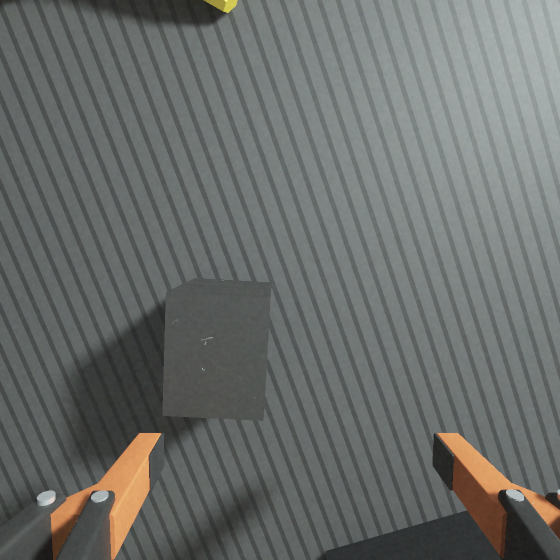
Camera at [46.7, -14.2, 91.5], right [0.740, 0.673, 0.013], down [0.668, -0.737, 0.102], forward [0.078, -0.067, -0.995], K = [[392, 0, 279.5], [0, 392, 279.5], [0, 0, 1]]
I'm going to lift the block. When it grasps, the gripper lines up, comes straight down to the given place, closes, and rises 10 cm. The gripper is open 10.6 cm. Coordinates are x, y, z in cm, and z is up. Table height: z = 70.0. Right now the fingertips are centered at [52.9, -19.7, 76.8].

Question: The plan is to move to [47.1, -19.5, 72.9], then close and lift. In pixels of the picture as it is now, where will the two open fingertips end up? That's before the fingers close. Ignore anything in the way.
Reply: [96, 326] and [318, 327]

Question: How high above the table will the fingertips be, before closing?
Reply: 2.9 cm

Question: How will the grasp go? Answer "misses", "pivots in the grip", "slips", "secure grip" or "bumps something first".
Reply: secure grip
